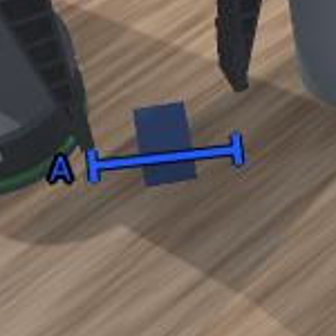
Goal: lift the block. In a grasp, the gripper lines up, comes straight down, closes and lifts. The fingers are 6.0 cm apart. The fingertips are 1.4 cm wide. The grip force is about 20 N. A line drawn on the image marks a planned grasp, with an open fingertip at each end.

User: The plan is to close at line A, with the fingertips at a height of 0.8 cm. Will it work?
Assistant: Yes
